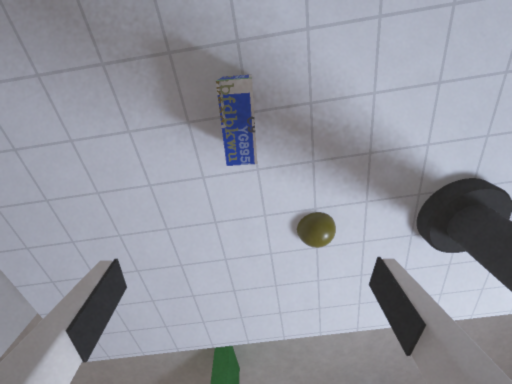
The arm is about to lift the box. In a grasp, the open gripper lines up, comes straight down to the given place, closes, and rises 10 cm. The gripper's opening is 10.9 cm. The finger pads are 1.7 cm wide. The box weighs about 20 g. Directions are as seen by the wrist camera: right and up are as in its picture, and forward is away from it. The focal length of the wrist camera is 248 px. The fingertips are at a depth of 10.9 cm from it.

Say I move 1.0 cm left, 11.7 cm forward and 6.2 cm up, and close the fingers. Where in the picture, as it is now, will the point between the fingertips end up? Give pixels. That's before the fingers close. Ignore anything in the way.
[241, 162]

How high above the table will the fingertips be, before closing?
2.4 cm

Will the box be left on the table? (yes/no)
yes

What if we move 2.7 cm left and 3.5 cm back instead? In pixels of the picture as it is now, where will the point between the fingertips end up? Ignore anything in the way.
[156, 309]

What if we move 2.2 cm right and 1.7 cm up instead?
[298, 232]

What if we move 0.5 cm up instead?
[249, 259]

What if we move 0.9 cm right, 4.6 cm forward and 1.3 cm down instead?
[266, 269]
